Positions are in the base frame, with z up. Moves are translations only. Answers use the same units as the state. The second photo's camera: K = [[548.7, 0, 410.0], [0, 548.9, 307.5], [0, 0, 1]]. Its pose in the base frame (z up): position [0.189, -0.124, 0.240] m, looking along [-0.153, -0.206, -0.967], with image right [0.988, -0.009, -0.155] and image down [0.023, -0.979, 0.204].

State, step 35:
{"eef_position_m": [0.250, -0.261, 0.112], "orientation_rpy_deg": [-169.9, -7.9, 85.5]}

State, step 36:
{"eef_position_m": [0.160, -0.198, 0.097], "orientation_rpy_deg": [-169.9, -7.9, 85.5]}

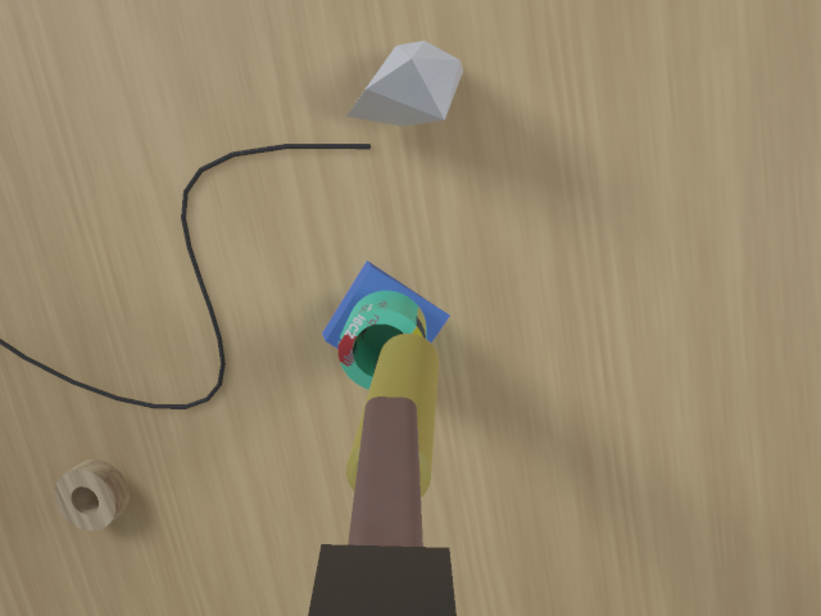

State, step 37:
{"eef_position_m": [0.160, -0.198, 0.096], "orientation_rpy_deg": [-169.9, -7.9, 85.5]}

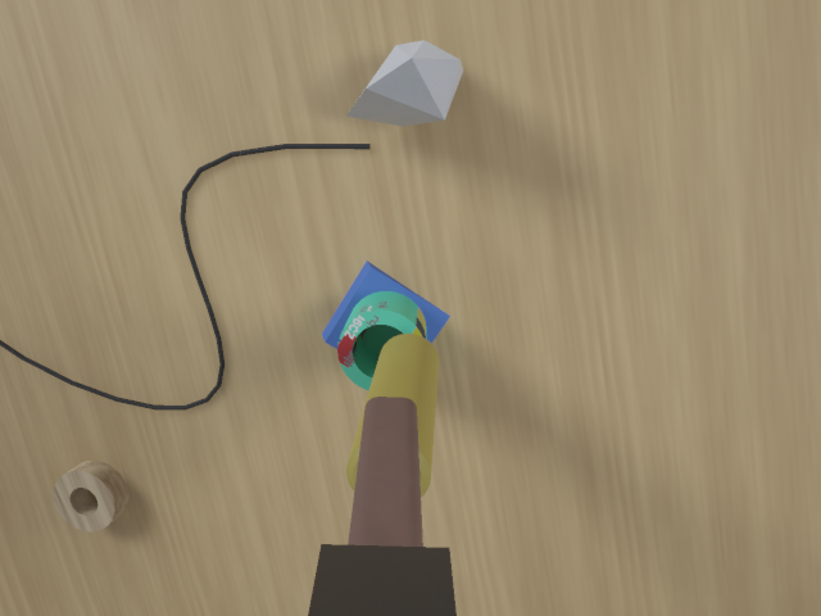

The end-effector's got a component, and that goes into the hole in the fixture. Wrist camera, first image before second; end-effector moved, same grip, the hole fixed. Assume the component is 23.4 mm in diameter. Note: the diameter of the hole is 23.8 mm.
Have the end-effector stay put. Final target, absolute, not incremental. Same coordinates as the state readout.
[0.160, -0.198, 0.096]
